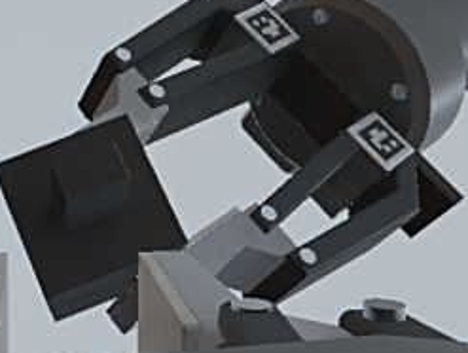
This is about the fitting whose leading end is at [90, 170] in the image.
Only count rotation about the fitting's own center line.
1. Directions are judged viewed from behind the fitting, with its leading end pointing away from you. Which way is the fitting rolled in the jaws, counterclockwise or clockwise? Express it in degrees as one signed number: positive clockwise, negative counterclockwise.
-15.9
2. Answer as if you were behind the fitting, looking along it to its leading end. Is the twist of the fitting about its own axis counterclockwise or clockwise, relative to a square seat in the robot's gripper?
Counterclockwise
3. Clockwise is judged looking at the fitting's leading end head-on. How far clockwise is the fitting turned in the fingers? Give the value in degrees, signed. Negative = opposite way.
15.9
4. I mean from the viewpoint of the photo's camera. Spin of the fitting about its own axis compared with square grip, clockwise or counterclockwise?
Clockwise
